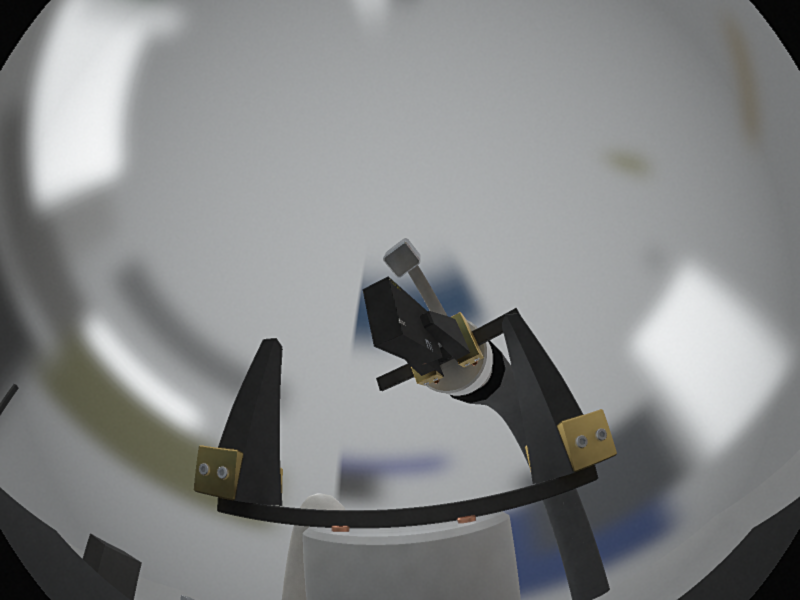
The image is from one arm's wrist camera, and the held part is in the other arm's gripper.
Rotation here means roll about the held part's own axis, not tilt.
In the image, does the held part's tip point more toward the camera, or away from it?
Toward
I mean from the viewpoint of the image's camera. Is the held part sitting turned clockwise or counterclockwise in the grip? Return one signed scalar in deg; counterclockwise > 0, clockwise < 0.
-5
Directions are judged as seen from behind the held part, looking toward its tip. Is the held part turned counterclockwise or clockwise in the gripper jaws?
Counterclockwise
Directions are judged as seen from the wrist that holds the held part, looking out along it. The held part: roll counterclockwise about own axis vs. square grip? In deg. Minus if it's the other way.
+5
